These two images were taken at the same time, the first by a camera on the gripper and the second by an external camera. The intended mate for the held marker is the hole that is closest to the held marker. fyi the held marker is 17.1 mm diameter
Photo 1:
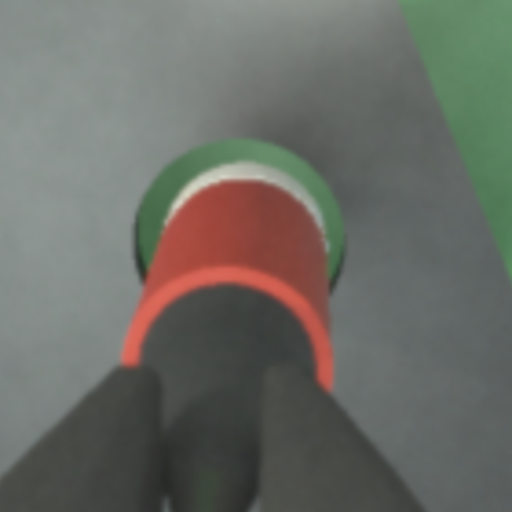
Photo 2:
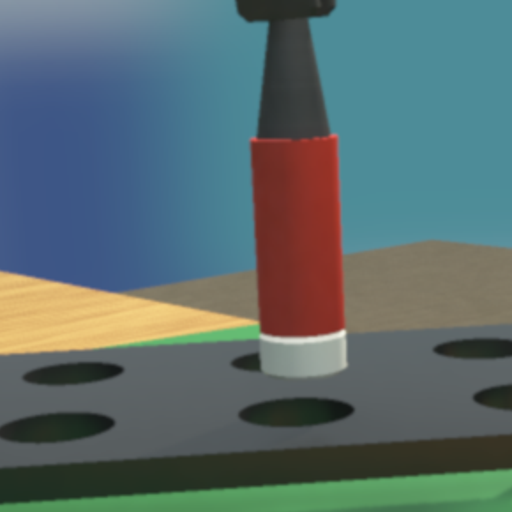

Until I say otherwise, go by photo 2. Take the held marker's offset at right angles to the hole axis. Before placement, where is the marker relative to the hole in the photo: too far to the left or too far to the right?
It's too far to the right.
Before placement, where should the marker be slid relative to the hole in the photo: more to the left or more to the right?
It should be slid more to the left.
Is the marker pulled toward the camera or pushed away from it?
pulled
